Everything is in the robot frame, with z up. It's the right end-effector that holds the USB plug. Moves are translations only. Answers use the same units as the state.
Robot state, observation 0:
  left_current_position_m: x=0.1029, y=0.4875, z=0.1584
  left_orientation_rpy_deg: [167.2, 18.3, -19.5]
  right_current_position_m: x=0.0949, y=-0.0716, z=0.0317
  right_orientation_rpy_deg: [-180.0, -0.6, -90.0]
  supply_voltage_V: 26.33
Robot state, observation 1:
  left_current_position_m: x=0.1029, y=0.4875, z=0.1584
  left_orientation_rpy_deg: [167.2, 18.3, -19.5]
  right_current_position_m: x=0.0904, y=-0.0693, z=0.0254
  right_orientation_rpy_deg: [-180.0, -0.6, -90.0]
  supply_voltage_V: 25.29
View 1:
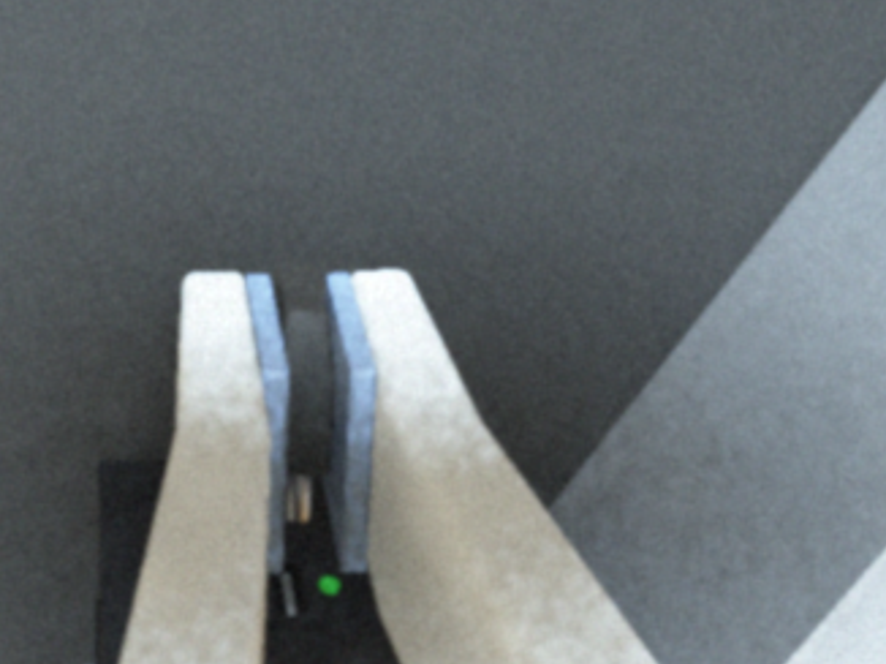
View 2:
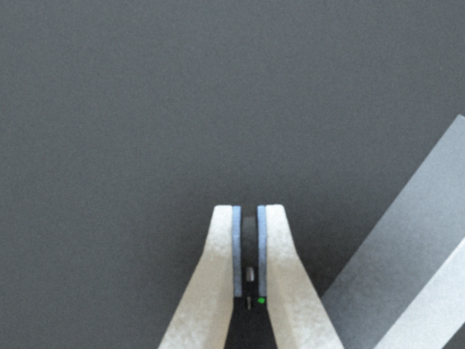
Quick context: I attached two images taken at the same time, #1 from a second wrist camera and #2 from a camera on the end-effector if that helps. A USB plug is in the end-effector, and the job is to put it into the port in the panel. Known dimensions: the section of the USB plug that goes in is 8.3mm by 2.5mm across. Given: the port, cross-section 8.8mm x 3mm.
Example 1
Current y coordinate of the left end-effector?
0.4875 m
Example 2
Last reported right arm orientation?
[-180.0, -0.6, -90.0]
